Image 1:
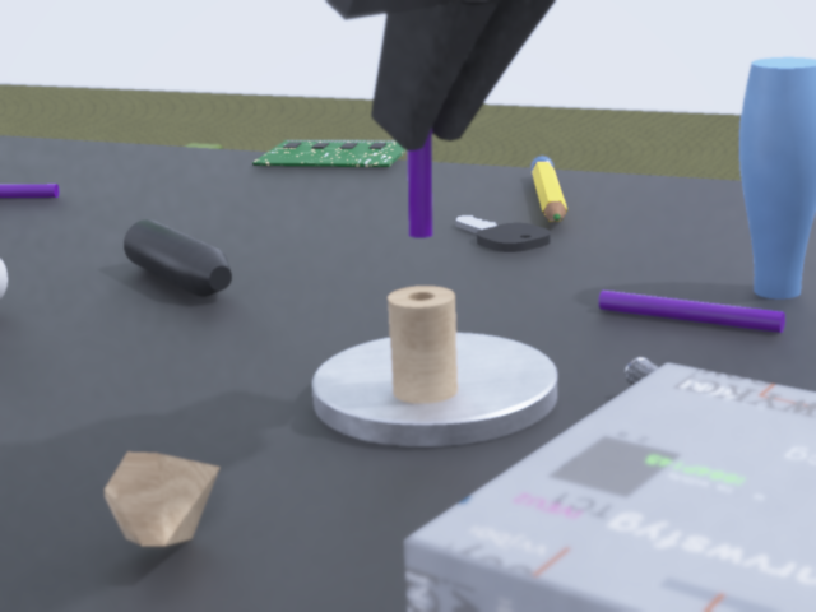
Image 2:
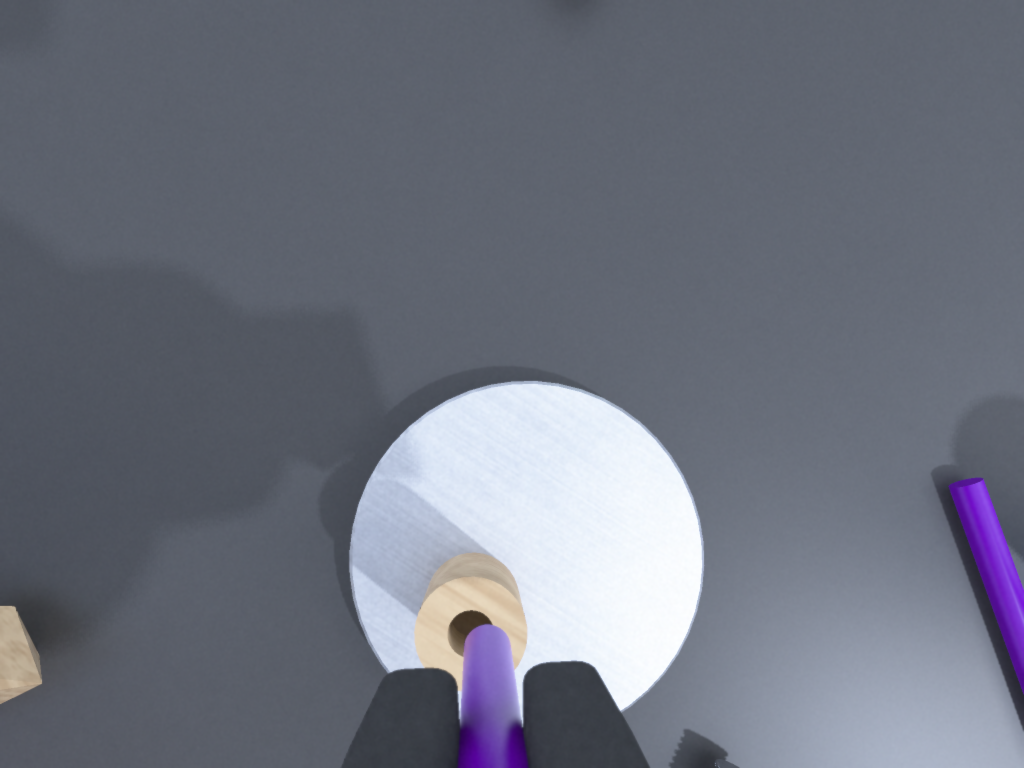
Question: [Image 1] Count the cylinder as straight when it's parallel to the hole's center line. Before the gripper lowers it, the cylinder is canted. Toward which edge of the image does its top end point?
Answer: Right

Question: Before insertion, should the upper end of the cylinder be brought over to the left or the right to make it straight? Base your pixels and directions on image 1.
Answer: left

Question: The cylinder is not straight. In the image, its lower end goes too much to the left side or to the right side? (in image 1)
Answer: left

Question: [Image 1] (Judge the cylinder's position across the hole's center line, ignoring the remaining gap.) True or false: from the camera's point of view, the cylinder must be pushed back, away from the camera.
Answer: False

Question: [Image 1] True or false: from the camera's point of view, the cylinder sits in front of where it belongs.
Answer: False

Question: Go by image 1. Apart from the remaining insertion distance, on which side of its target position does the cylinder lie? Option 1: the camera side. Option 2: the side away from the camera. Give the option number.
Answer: 2
